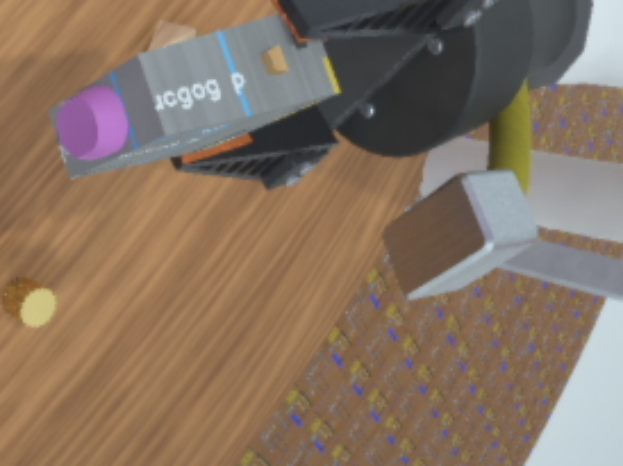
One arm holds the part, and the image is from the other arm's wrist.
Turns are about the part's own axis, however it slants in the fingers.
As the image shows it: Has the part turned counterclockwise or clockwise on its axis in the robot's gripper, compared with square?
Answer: Clockwise
